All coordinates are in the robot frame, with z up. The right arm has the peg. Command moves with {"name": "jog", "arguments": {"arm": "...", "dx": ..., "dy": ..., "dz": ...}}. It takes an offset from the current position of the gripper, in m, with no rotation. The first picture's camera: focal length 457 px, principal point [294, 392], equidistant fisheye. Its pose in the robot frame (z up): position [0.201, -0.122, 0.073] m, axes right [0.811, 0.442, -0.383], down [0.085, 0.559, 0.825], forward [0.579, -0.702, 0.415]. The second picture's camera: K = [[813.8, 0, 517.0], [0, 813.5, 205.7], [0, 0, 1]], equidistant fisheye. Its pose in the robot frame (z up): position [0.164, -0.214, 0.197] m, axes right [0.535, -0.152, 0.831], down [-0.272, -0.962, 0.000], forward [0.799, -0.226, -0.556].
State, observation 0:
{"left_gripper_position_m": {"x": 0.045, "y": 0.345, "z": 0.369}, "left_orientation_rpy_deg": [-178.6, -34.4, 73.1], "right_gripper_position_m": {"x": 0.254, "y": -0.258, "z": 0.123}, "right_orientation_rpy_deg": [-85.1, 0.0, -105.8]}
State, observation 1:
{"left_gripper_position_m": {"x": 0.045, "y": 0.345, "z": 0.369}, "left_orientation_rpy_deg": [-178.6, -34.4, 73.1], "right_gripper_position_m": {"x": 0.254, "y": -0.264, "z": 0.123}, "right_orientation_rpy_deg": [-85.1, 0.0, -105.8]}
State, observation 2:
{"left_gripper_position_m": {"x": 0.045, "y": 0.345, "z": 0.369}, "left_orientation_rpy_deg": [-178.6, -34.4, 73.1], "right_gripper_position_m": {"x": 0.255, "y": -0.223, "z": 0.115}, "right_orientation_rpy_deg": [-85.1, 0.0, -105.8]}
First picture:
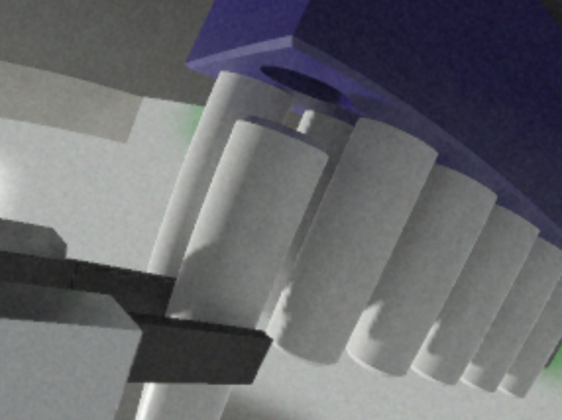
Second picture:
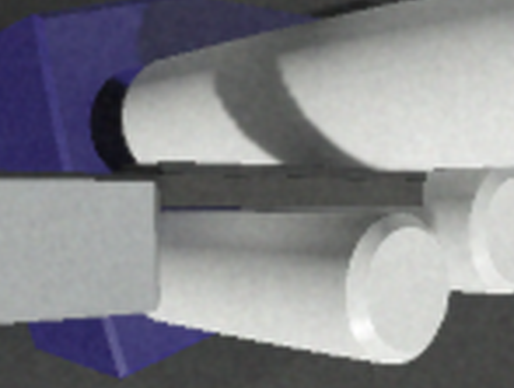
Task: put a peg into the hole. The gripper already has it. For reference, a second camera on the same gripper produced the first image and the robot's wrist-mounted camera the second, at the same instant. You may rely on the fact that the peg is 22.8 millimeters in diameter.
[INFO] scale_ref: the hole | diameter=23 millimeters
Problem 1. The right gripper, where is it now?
{"x": 0.255, "y": -0.223, "z": 0.115}
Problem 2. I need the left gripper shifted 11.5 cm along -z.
{"name": "jog", "arguments": {"arm": "left", "dx": 0.000, "dy": 0.000, "dz": -0.115}}
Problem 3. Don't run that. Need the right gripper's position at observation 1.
{"x": 0.254, "y": -0.264, "z": 0.123}
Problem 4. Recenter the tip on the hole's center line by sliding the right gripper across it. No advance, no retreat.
{"name": "jog", "arguments": {"arm": "right", "dx": 0.000, "dy": 0.000, "dz": 0.000}}
